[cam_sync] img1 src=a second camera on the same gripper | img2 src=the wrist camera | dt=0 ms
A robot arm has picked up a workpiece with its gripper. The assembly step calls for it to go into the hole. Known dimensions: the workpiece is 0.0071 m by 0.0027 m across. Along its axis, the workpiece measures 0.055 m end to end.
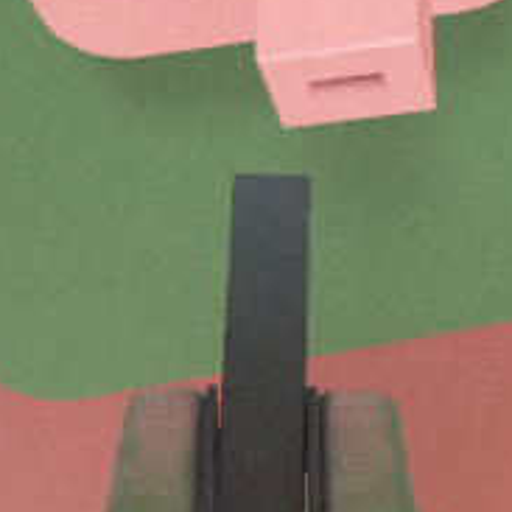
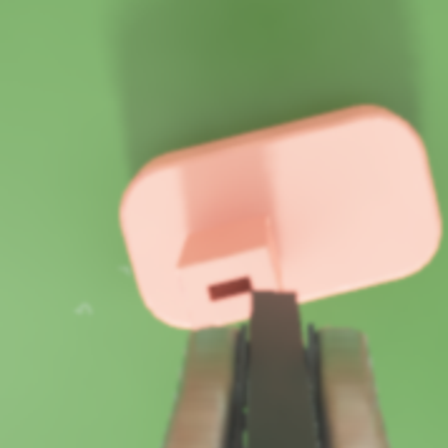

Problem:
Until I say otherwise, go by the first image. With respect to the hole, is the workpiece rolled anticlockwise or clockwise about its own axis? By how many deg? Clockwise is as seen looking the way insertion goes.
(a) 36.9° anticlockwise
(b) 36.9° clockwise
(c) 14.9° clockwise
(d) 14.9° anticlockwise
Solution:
c

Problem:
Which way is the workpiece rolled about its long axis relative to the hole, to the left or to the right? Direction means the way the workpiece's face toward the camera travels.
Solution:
right

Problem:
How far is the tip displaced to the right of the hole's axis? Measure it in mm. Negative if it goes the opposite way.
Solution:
-7.0

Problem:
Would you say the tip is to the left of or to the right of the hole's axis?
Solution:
left

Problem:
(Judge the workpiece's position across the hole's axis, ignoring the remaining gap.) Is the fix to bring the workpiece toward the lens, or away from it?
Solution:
Toward the lens, 1.4 mm.

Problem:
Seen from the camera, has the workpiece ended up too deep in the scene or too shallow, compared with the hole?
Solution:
Too deep

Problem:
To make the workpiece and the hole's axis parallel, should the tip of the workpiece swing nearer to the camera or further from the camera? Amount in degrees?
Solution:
0.0°

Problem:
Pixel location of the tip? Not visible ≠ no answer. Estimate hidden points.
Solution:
(271, 182)

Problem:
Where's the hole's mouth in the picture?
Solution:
(347, 86)

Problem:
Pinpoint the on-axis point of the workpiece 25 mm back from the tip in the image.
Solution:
(262, 433)

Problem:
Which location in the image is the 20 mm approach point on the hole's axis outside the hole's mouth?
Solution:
(347, 265)

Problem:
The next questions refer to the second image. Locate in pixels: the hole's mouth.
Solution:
(230, 288)

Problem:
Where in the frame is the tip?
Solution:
(273, 298)

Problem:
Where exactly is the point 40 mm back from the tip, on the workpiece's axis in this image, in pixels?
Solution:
(279, 410)

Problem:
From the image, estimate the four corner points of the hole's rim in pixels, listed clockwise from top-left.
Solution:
(205, 285), (250, 274), (254, 292), (210, 302)

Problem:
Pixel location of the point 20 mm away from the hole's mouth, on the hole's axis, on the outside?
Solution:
(225, 330)

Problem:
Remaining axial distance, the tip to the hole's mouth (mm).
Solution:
10.3 mm

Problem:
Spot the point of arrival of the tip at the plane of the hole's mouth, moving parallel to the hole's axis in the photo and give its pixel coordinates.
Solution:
(273, 279)

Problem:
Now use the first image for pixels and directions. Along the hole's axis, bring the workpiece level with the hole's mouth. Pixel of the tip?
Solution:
(275, 95)

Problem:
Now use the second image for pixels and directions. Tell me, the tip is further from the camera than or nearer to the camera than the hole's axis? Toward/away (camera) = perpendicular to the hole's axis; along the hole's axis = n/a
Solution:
nearer

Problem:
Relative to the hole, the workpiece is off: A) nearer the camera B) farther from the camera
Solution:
A
